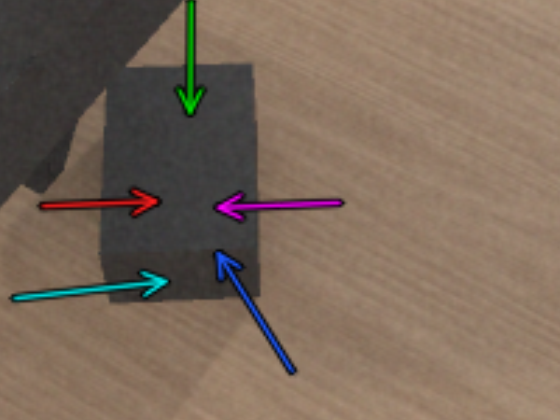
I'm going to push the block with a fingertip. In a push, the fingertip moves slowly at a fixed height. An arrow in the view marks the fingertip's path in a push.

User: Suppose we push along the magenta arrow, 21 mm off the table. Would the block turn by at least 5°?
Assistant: Yes
